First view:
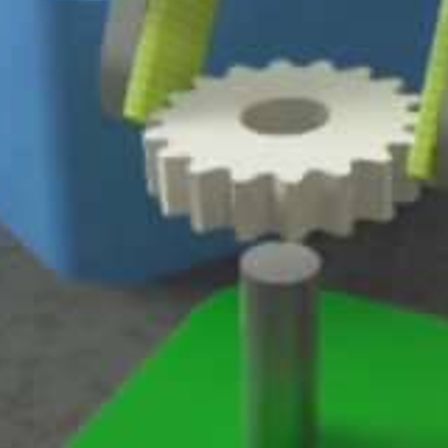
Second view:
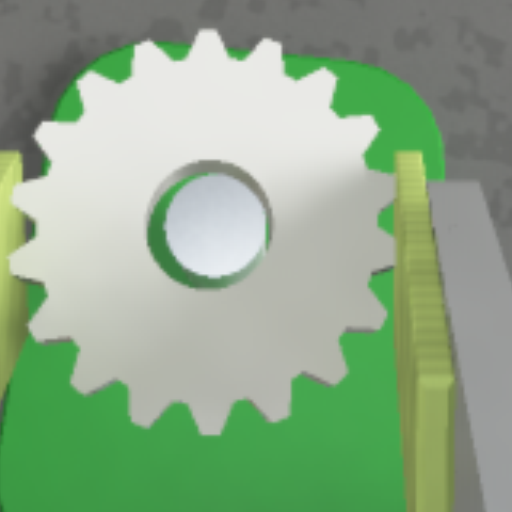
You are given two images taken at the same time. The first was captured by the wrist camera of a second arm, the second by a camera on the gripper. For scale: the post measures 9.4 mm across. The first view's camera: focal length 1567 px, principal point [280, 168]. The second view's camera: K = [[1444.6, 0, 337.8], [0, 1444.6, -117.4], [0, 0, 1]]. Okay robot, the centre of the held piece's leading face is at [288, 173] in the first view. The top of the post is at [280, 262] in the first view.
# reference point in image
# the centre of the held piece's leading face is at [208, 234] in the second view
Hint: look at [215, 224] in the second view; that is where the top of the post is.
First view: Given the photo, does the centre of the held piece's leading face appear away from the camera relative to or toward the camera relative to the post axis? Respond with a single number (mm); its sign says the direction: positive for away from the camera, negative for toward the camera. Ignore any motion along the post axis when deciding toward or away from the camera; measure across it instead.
1.9
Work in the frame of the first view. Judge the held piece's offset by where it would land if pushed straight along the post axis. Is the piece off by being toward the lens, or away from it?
Away from the lens, 1.9 mm.
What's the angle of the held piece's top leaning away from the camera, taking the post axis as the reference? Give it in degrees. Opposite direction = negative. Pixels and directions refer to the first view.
1
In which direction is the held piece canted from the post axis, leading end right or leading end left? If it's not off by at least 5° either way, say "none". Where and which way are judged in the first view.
none
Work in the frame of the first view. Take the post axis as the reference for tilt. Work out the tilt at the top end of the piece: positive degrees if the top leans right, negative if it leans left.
-3°
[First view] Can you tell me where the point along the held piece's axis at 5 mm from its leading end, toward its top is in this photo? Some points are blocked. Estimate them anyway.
[286, 134]
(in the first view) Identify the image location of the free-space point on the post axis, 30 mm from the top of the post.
[280, 24]
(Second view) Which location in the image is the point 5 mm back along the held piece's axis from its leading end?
[209, 227]
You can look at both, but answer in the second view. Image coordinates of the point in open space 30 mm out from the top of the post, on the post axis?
[202, 176]
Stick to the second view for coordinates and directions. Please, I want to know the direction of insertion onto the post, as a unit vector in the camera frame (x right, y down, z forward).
[-0.05, 0.34, 0.94]
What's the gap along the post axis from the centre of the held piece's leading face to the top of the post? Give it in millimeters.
10.8 mm
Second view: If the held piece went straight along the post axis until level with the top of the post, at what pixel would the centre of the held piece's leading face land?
[212, 247]
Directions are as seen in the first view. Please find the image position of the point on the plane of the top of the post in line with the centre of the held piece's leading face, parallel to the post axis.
[287, 253]
